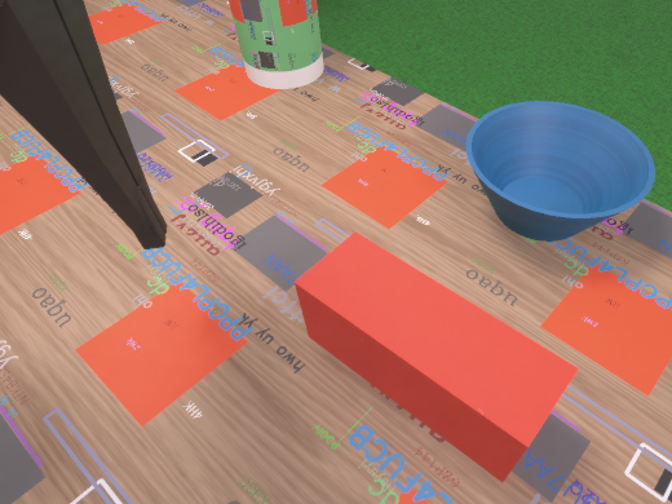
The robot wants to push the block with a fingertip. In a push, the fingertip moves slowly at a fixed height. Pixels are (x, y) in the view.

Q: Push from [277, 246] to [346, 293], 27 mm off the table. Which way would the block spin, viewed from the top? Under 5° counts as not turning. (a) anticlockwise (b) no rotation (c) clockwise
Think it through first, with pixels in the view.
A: In the view, it goes mostly right.
The center of mass is at [425, 350].
The push's line passes through the center of mass.
Pushing right, through the center of mass, slides it with almost no turn.
Answer: b
